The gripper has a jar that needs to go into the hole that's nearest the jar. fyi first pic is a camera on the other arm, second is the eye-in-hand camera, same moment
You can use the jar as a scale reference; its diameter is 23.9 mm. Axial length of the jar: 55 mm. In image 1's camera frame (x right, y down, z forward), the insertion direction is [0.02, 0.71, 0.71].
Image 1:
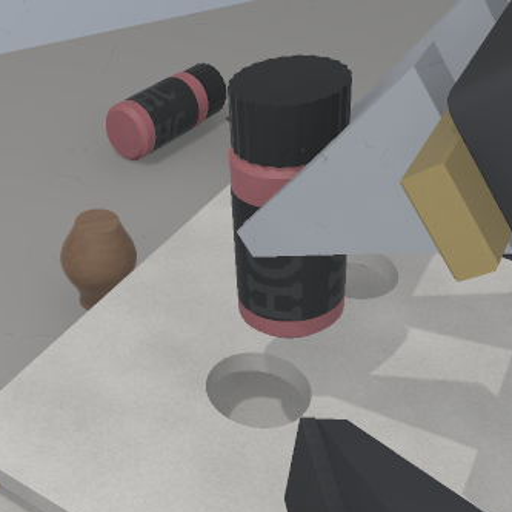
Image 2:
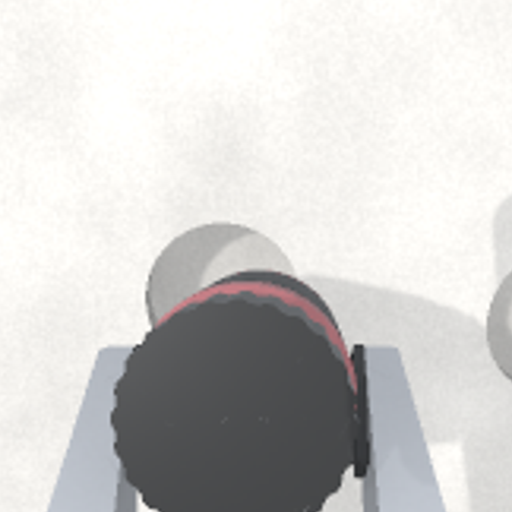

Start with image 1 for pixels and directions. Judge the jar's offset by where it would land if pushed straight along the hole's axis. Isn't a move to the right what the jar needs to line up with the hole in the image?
No

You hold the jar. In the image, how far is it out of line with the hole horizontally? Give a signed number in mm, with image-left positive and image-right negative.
-4.2 mm

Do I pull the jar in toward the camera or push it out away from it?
Pull it in toward the camera, 5.4 mm.
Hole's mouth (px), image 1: (258, 388)
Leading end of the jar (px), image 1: (290, 310)
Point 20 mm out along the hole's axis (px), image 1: (268, 329)
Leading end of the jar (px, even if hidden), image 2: (260, 350)
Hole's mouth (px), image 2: (223, 301)
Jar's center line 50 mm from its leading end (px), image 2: (238, 413)
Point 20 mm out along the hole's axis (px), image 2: (217, 330)
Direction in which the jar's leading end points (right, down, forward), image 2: [0.01, -0.17, 0.99]
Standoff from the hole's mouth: 22.0 mm
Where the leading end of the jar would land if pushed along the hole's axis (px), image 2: (261, 315)
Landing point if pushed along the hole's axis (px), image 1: (277, 376)

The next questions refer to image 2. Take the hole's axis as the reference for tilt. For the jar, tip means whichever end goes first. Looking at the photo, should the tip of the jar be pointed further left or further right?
It should be pointed further left.

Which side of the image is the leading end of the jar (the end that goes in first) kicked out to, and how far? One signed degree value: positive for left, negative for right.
-2°
